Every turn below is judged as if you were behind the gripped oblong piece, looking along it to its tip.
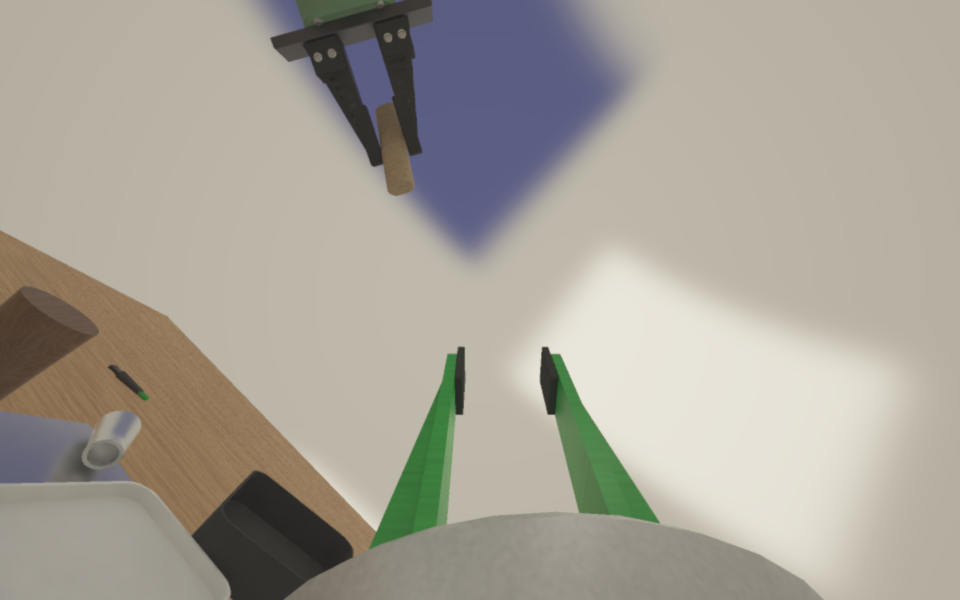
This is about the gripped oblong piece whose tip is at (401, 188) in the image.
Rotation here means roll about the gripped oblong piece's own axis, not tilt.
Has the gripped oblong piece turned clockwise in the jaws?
Yes
